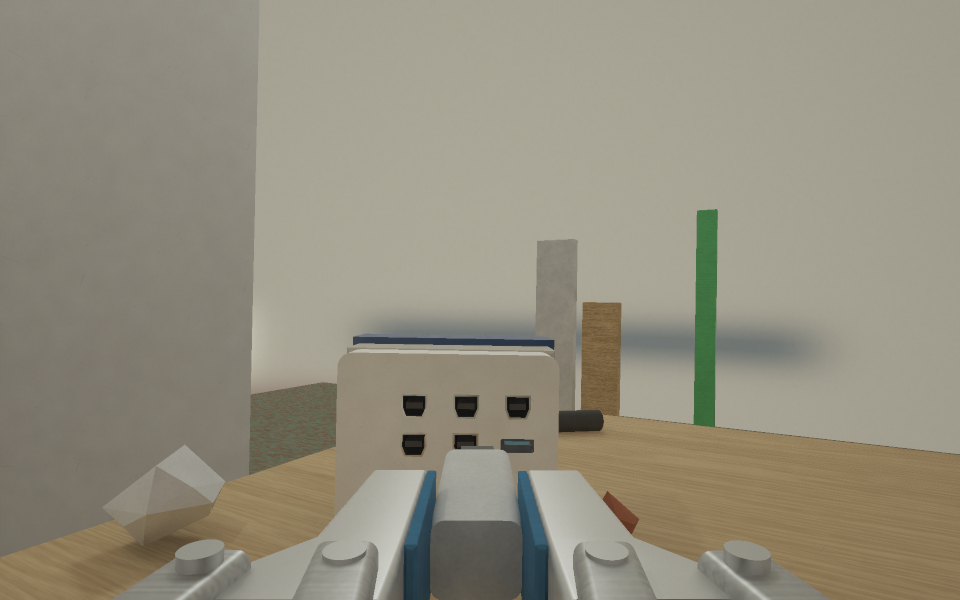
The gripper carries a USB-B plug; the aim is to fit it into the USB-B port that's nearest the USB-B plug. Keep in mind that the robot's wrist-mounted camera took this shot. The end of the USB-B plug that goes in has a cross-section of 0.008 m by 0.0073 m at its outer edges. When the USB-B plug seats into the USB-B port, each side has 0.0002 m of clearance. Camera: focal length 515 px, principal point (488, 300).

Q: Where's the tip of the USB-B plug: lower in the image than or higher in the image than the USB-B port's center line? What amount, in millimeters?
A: Lower, 0.3 mm
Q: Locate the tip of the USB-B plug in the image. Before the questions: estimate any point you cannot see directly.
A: (477, 460)
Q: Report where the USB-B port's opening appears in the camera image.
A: (466, 406)
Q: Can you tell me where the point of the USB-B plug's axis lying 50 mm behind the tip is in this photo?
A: (476, 559)
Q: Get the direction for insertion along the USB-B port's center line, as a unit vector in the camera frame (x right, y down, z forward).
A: [-0.02, 0.01, 1.00]
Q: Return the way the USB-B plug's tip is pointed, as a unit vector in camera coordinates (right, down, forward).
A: [-0.02, 0.01, 1.00]
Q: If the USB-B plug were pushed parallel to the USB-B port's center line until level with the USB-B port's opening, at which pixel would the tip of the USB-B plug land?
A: (477, 407)
